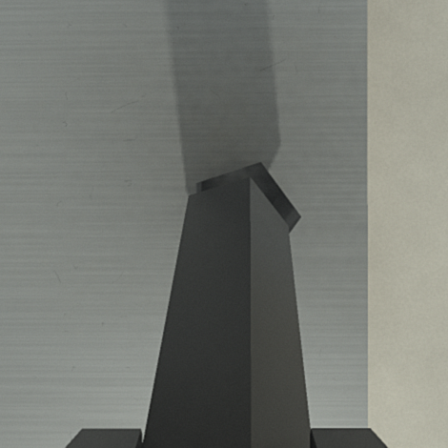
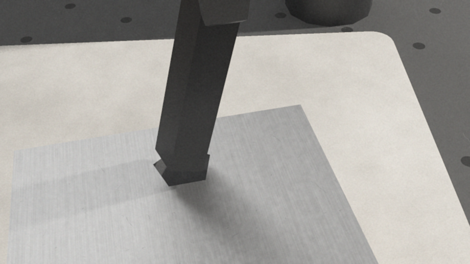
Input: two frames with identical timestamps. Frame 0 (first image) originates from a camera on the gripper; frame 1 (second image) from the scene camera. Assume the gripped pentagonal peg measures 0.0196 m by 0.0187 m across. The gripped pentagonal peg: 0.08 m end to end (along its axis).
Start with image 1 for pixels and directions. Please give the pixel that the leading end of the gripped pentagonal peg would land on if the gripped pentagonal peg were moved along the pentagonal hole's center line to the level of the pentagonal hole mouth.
(232, 217)
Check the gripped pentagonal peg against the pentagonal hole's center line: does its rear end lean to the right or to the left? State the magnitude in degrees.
left, 2 deg
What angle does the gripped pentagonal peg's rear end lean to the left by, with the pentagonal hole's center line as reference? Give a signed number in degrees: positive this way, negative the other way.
2
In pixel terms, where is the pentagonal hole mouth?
(243, 217)
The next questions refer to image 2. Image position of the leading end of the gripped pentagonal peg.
(182, 155)
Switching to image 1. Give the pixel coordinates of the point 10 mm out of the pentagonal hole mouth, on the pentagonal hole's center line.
(244, 227)
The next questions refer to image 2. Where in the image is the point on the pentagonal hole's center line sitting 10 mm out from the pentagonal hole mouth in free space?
(181, 146)
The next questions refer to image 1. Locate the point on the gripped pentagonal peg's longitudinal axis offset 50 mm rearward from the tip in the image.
(225, 395)
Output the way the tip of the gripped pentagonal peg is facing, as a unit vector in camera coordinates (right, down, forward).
[0.05, -0.26, 0.96]
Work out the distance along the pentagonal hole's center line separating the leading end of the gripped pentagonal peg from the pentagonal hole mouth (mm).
7.4 mm
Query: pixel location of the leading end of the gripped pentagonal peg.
(233, 225)
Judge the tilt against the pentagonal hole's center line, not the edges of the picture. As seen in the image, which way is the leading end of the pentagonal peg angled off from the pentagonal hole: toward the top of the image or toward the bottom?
top
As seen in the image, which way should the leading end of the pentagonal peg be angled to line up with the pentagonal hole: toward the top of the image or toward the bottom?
bottom
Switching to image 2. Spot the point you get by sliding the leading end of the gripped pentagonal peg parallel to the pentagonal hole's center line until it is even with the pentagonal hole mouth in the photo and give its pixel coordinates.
(184, 169)
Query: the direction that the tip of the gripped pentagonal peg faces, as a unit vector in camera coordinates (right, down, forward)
[-0.21, 0.75, 0.63]
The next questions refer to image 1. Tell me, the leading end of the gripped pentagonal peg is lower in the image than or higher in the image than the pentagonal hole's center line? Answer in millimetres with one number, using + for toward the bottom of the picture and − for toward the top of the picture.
0.1
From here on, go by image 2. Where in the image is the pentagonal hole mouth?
(183, 165)
